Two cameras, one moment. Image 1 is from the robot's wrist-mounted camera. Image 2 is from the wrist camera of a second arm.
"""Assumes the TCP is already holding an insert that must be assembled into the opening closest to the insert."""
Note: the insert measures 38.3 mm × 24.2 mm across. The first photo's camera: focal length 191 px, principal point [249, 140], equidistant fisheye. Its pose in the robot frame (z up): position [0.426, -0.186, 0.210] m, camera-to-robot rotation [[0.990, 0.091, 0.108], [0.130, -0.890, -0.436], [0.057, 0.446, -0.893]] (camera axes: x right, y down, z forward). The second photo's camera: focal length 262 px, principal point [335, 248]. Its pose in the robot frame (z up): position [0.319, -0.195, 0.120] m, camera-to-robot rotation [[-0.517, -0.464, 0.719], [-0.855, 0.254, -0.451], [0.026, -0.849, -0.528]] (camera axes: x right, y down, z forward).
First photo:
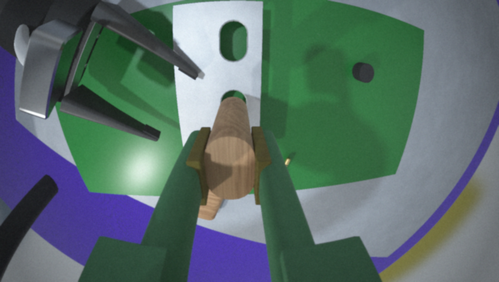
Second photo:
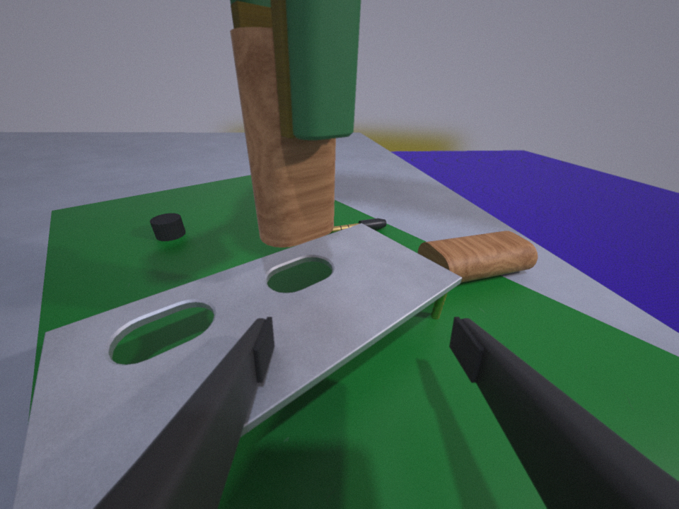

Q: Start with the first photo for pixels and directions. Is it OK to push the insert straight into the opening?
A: Yes. It's lined up and straight, so push it straight in.
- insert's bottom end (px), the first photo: [233, 118]
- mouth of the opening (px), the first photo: [233, 109]
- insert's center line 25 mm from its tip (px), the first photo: [232, 130]
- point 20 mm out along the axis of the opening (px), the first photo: [233, 116]
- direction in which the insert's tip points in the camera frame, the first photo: [-0.06, -0.45, 0.89]
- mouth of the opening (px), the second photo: [300, 271]
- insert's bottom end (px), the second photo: [298, 230]
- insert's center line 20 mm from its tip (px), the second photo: [296, 192]
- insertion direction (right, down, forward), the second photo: [-0.03, 0.85, 0.53]
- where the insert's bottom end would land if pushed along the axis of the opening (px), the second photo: [300, 271]
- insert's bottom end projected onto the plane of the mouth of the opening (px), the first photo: [233, 109]
